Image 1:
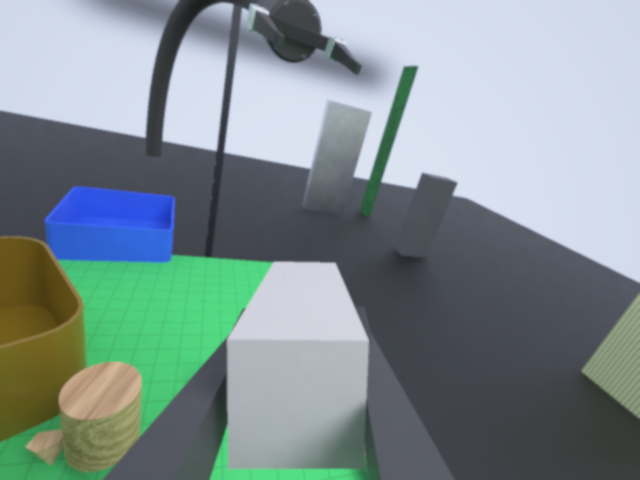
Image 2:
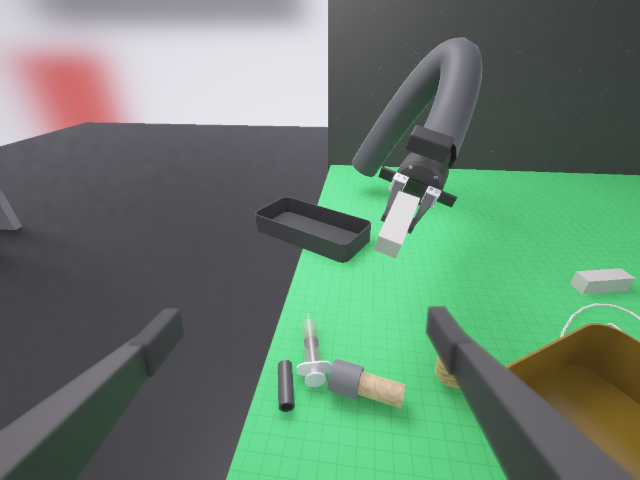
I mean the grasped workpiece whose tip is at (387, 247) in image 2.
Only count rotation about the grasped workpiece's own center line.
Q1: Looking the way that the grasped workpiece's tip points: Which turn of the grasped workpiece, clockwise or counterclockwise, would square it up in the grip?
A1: counterclockwise
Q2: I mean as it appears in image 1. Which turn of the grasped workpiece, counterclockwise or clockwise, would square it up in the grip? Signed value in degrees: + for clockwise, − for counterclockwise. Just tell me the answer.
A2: -2.4
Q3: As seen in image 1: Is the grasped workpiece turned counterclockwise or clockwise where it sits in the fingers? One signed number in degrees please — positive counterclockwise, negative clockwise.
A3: -2.4
